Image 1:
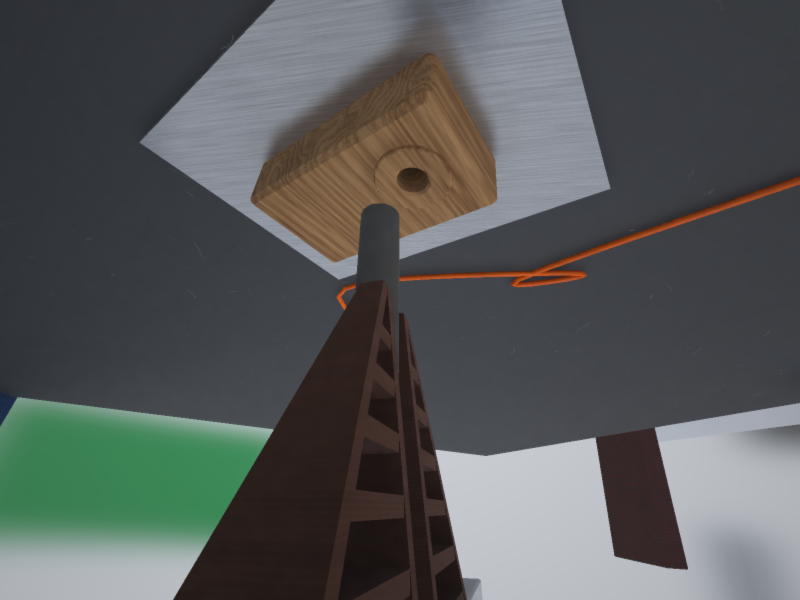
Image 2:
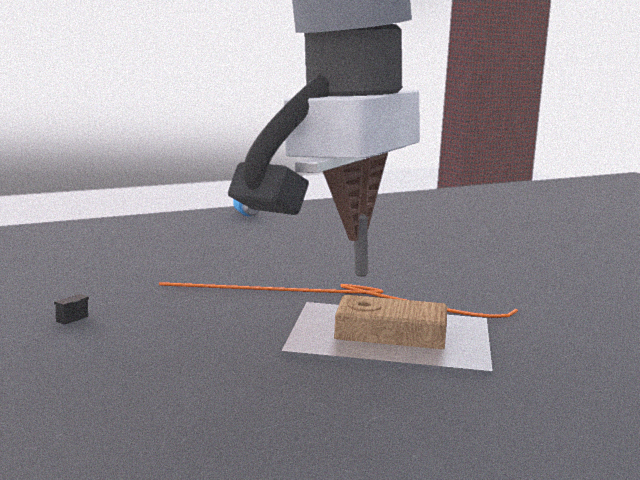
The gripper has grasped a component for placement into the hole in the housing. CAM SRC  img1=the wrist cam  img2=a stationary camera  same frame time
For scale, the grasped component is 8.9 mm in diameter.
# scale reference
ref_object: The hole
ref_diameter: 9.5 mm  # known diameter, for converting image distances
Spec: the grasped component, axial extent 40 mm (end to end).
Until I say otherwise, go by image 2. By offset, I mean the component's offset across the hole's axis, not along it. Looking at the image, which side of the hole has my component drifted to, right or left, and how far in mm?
Left, 3.1 mm
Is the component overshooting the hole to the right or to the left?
left
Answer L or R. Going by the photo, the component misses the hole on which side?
L
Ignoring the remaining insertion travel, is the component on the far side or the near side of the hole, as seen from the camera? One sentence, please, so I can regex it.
It is on the near side.
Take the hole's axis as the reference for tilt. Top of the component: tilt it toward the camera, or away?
Toward
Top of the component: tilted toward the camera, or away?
Away
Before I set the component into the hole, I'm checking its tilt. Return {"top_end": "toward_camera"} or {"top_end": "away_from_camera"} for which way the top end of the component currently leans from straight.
{"top_end": "away_from_camera"}
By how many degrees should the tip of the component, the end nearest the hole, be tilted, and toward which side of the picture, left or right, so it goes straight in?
5° to the left
